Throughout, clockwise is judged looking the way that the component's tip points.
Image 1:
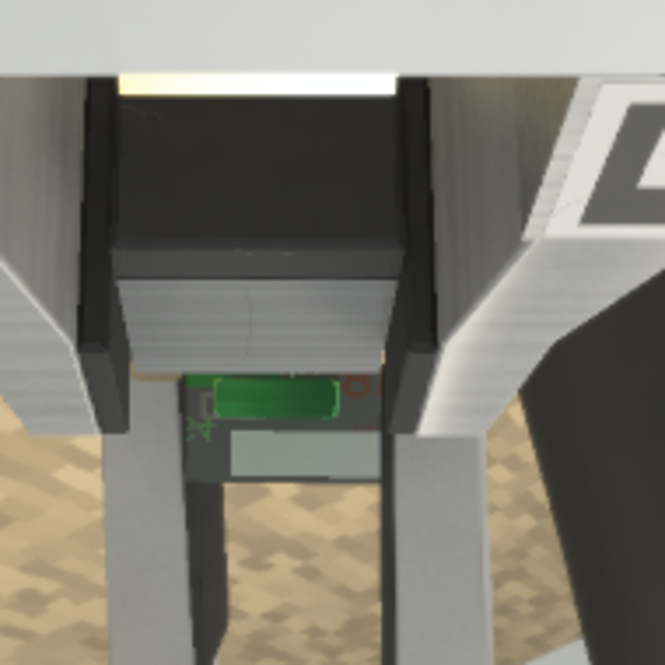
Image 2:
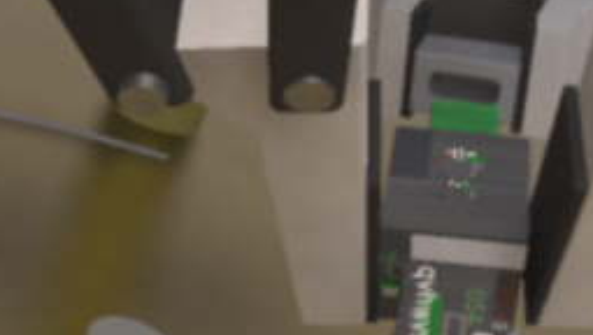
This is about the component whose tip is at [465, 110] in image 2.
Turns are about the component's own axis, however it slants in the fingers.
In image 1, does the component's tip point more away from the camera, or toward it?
toward
